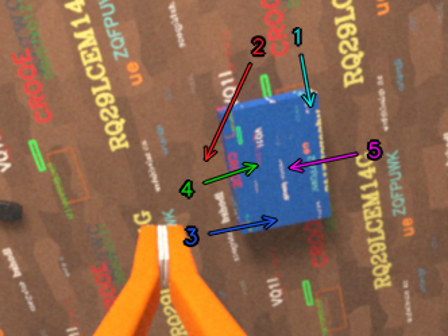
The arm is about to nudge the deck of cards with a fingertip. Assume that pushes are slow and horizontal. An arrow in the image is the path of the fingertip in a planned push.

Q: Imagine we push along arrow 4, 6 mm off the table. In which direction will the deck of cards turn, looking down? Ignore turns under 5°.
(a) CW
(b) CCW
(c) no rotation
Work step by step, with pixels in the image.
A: The push goes from [204, 182] to [256, 165].
In the image, it goes mostly right.
The center of mass is at [273, 162].
The push's line passes through the center of mass.
Pushing right, through the center of mass, slides it with almost no turn.
Answer: c
